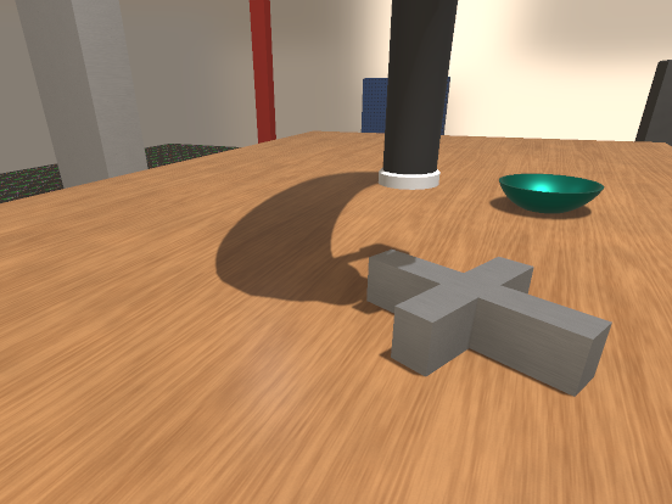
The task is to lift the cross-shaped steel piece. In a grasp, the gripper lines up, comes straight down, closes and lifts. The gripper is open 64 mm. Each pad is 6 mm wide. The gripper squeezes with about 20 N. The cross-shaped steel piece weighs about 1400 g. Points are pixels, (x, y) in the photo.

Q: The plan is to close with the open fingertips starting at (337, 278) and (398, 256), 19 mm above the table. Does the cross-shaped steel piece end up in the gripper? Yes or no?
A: No
